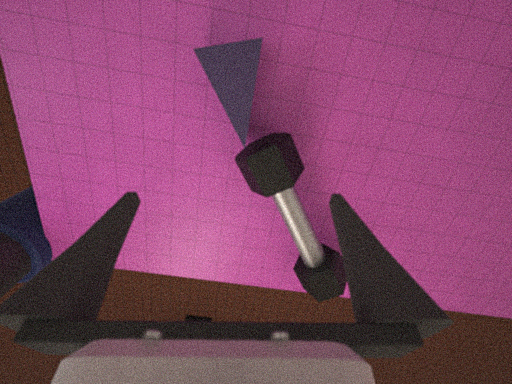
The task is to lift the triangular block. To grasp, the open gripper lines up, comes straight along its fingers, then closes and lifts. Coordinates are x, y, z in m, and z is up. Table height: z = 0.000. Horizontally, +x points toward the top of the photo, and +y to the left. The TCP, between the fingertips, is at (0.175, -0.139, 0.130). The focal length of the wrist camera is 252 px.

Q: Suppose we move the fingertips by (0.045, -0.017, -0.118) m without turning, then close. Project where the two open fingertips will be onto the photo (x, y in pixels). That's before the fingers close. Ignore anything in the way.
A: (209, 81) and (321, 82)

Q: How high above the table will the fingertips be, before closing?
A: 0.012 m

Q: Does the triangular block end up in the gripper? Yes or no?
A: Yes
